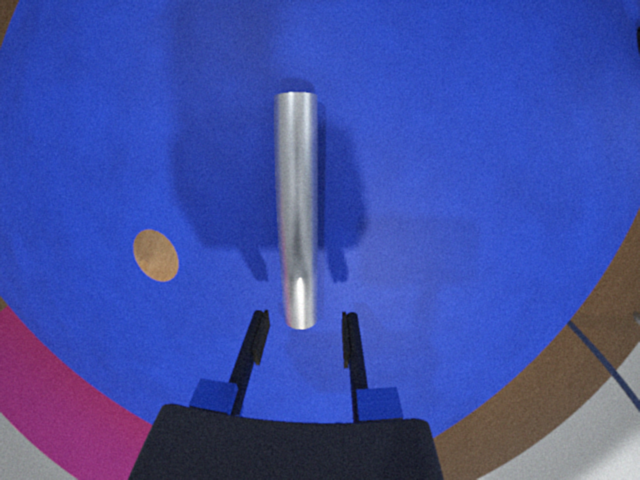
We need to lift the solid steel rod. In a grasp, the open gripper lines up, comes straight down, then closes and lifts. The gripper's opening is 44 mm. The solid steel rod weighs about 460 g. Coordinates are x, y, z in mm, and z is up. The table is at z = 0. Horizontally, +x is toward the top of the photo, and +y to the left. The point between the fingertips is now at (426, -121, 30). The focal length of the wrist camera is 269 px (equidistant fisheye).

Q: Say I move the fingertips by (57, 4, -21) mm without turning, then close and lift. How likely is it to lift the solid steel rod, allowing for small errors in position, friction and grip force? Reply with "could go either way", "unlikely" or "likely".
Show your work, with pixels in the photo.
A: Open fingertips: (262, 218) and (336, 218)
Their height above the table: 10 mm
Way in: clear.
The fingers overlap it by 14 mm from their tips.
Width at the pads: 22 mm
Once gripped, the pads press on it head-on.
Weight: about 460 g
Center of mass: (297, 220), 1 mm horizontally from the middle of where it's gripped
The pads can hold that.
Answer: likely
